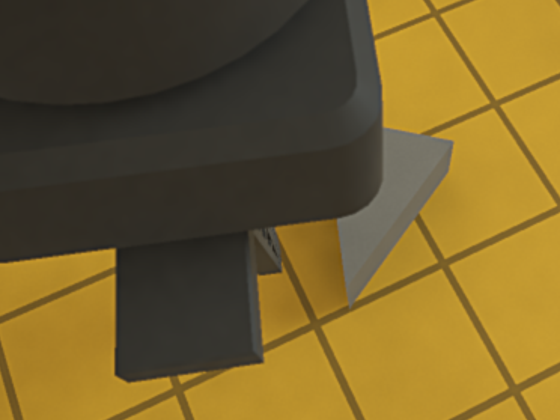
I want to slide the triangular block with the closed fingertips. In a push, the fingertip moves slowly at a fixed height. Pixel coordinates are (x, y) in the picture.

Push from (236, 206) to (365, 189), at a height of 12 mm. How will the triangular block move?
It slides along with almost no turn.
